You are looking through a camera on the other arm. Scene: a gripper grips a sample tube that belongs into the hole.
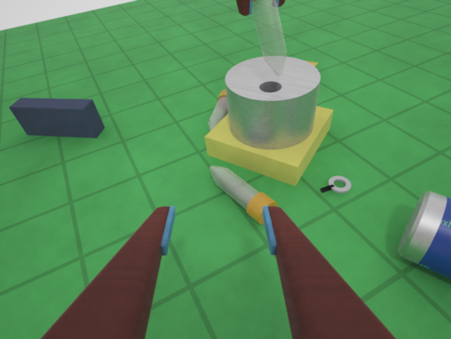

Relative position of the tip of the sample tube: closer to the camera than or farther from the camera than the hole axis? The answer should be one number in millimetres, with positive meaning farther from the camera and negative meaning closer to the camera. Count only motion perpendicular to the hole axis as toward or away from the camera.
-1.9
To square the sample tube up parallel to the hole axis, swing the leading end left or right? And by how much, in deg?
Left, 15 degrees
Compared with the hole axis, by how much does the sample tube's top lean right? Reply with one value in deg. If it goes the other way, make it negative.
-15
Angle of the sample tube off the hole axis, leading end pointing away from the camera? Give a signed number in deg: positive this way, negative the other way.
-2
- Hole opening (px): (270, 86)
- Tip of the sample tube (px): (279, 74)
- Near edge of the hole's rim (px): (270, 92)
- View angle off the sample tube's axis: 66 degrees
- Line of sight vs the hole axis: 61 degrees
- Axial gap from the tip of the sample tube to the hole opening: 10.5 mm
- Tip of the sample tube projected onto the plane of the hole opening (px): (279, 88)
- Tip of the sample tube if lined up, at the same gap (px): (270, 73)
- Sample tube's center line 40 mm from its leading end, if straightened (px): (282, 14)
